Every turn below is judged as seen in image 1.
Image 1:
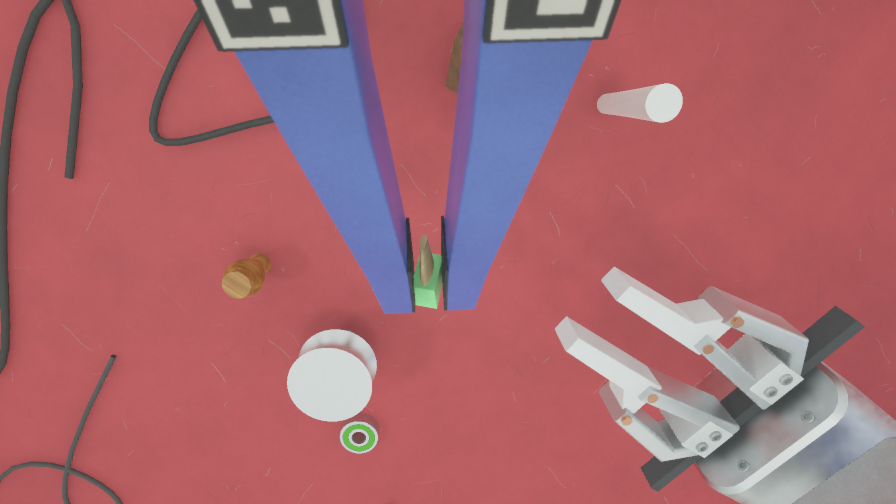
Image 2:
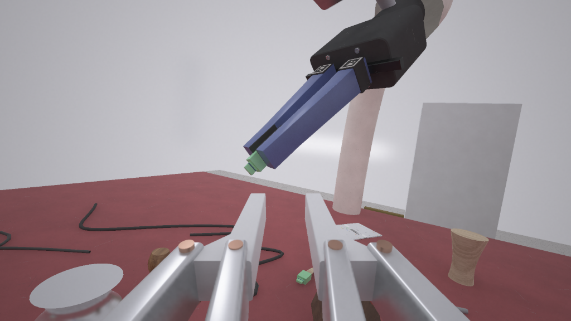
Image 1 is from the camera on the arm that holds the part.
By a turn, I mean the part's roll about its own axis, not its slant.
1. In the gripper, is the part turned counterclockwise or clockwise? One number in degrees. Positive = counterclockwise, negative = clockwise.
-15
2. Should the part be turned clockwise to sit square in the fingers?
no
